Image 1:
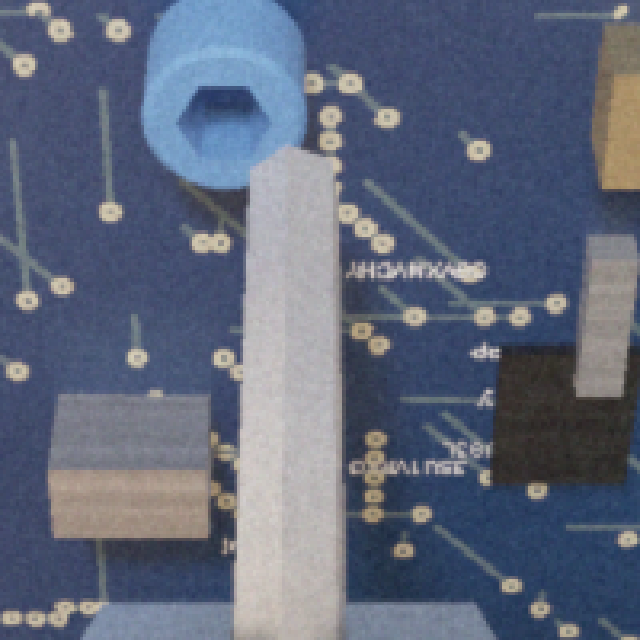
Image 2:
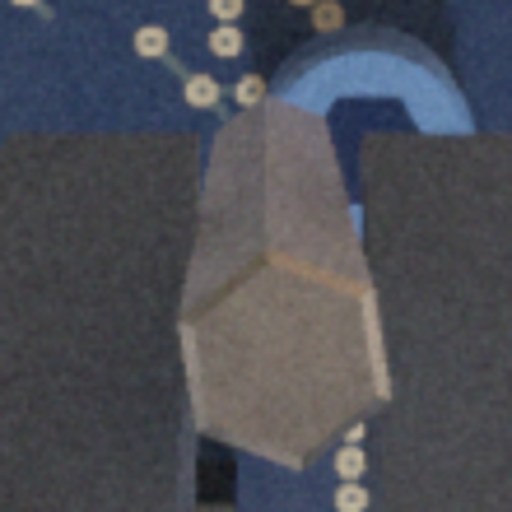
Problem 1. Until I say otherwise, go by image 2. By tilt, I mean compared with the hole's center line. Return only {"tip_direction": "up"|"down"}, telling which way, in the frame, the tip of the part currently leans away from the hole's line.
{"tip_direction": "down"}
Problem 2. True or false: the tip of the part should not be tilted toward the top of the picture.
False
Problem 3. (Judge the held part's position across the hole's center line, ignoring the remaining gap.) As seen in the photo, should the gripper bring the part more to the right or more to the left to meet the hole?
It should bring it more to the right.
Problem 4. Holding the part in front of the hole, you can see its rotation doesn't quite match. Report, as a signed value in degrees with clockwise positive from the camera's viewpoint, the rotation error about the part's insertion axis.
+21 degrees
